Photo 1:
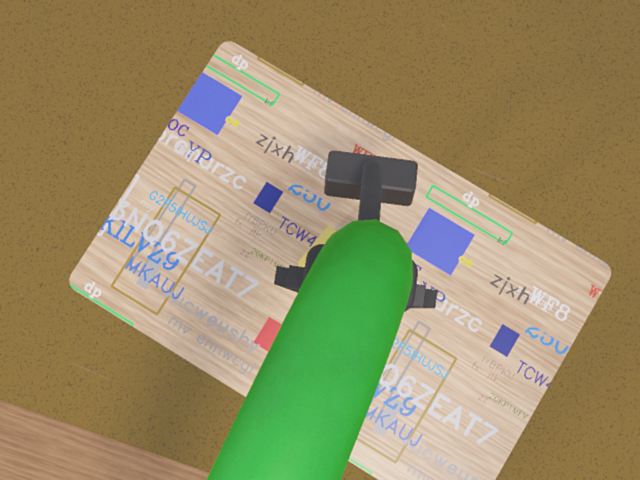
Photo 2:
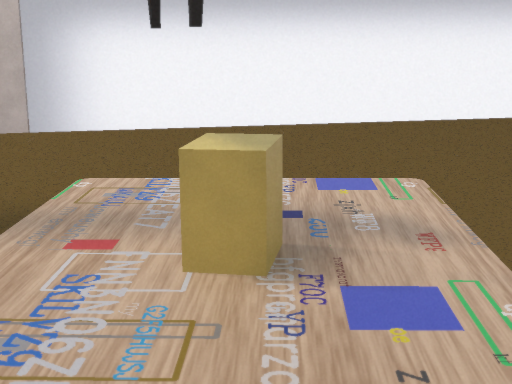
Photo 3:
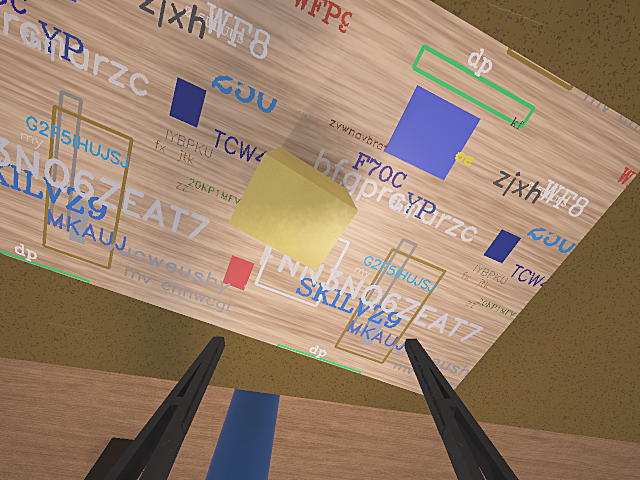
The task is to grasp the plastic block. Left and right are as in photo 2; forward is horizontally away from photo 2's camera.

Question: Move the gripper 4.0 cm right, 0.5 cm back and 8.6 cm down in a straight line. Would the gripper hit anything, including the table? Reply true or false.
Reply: true
